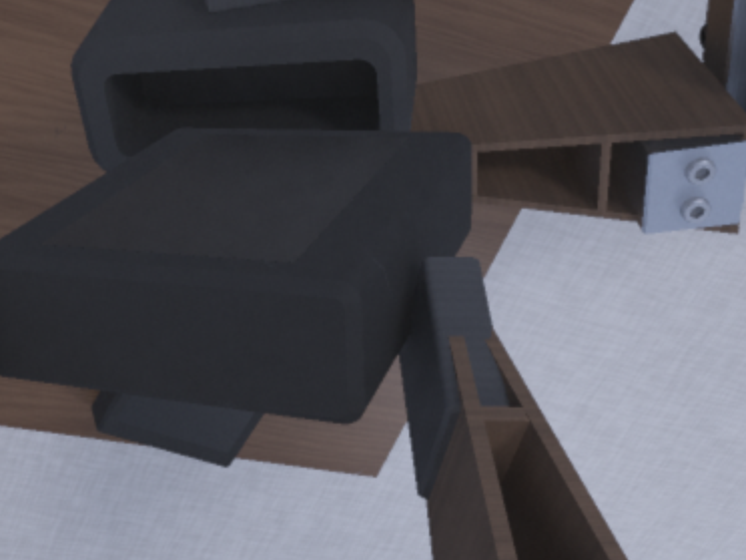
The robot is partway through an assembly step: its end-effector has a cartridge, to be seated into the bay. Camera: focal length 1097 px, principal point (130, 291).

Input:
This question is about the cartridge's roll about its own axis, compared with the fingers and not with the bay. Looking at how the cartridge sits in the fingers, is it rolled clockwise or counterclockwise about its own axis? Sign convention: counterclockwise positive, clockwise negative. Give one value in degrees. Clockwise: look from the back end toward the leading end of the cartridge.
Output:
6
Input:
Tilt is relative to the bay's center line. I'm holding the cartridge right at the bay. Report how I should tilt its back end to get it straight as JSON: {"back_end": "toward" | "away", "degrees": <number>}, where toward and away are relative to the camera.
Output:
{"back_end": "away", "degrees": 10}
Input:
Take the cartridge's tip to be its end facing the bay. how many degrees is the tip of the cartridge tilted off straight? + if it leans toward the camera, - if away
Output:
-10°
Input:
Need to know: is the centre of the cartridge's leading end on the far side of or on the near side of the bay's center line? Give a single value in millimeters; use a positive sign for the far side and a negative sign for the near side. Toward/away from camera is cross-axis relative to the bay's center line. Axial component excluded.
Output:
-6.8
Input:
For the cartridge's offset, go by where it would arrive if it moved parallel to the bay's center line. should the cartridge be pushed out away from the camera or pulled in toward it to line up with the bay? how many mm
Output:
pushed out away from the camera, 6.8 mm
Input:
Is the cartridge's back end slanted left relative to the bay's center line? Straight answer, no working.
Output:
yes
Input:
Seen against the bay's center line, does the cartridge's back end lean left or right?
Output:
left
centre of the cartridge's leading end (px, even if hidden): (315, 179)
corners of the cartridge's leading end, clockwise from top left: (180, 133), (464, 139), (463, 228), (187, 213)
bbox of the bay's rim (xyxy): [100, 58, 381, 158]
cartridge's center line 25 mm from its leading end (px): (258, 233)
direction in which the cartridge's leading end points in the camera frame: [0.45, -0.37, 0.81]
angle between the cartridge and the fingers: 35°
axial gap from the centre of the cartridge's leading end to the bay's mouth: 24.6 mm
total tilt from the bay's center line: 17°
